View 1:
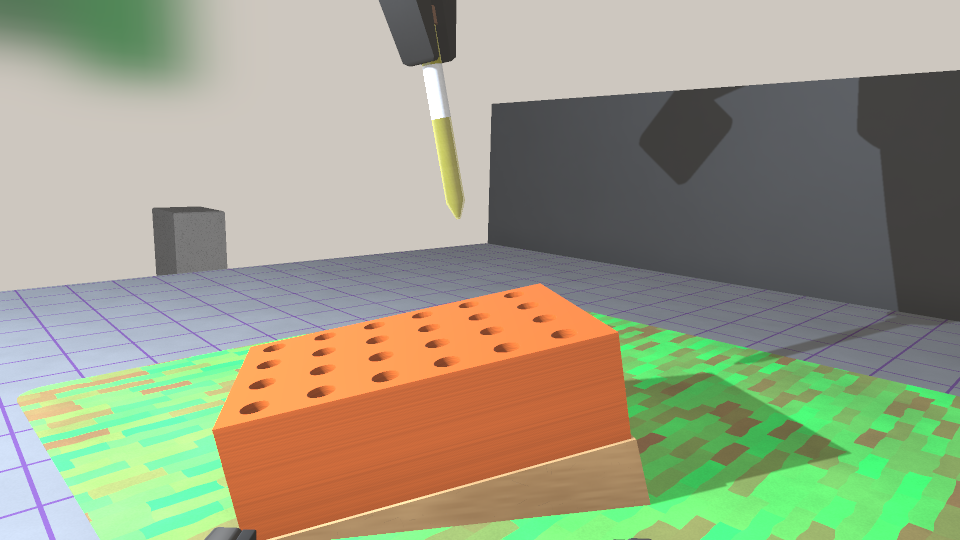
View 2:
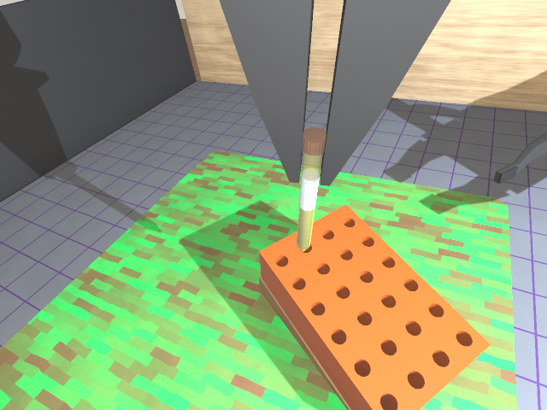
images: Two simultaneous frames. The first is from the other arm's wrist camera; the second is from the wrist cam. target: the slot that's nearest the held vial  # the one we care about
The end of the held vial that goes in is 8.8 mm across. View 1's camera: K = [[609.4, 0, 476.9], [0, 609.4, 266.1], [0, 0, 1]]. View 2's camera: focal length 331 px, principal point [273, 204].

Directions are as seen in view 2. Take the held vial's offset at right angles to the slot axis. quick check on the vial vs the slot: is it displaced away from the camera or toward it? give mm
away from the camera, 2 mm
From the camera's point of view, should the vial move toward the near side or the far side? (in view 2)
Toward the near side.
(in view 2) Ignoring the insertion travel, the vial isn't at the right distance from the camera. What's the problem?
It's too far from the camera.
